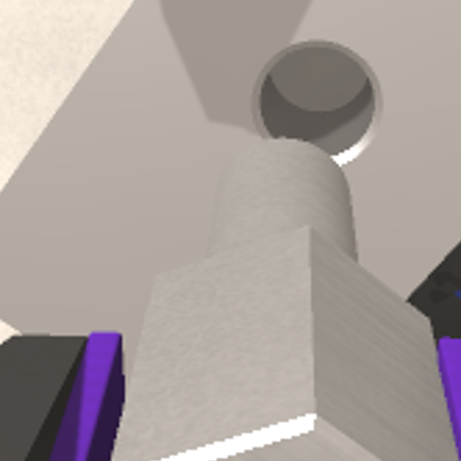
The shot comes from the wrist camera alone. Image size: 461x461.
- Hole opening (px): (317, 106)
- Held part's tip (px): (283, 202)
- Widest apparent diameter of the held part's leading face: 135 px
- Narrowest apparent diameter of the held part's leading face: 125 px
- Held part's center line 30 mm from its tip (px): (280, 378)
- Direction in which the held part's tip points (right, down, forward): [-0.02, -0.48, 0.88]
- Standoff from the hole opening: 29 mm
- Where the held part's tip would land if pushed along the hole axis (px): (294, 107)

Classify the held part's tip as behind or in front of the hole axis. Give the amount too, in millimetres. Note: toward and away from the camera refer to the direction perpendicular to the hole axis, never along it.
0 mm

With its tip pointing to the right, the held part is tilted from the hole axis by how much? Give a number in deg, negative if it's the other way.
-2

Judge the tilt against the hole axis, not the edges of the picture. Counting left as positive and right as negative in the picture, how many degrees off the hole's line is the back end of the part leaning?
-2°

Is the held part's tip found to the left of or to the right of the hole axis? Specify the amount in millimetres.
Left, 2 mm

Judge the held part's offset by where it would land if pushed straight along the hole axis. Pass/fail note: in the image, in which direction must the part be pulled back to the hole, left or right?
Right
